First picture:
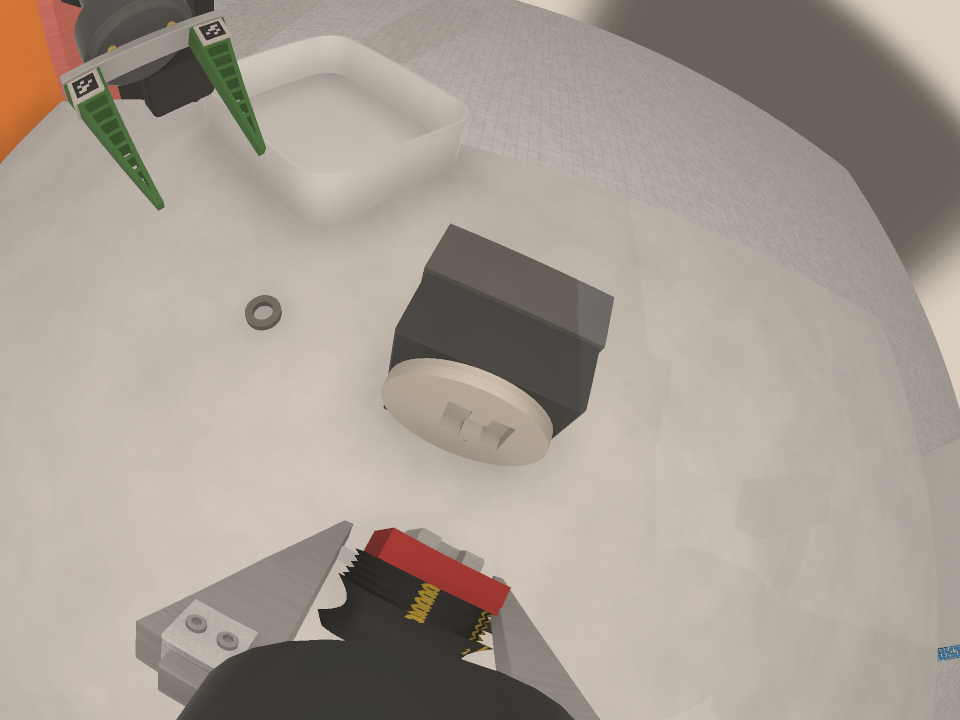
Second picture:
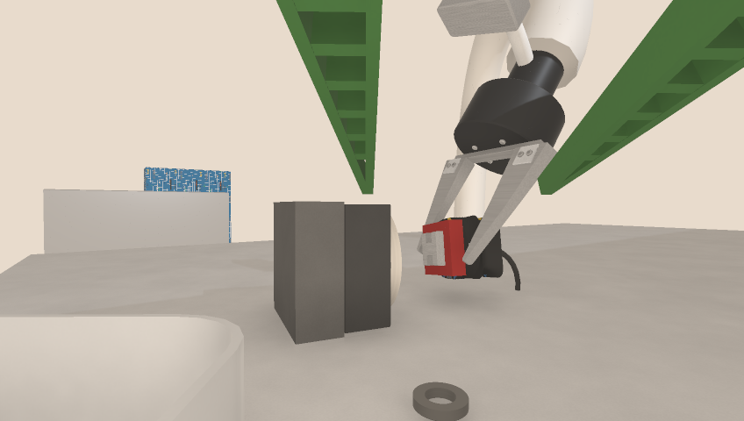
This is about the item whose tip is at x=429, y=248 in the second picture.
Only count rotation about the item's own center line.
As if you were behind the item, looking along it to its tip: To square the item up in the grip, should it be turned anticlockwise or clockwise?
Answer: anticlockwise
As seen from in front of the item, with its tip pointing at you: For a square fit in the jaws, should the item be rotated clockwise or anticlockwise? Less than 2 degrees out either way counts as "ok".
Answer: clockwise
